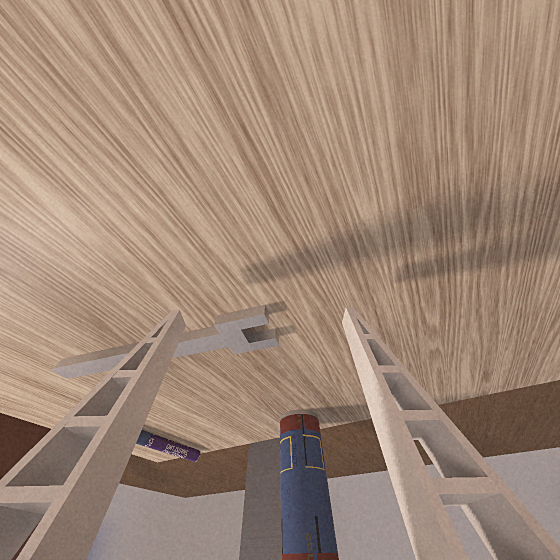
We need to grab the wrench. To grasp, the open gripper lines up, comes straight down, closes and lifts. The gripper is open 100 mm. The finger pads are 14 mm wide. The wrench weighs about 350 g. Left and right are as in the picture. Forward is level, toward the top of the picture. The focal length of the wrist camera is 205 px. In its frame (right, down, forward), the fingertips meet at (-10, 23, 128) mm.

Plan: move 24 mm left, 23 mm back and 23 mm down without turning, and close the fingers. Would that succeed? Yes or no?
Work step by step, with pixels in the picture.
Open fingertips: (171, 317) and (300, 315)
Their height above the table: 5 mm
Way in: clear.
The fingers overlap it by 5 mm from their tips.
Width at the pads: 41 mm
Once gripped, the pads press on it head-on.
Weight: about 350 g
Center of mass: (167, 347), 81 mm horizontally from the middle of where it's gripped
The pads can hold that.
Answer: Yes
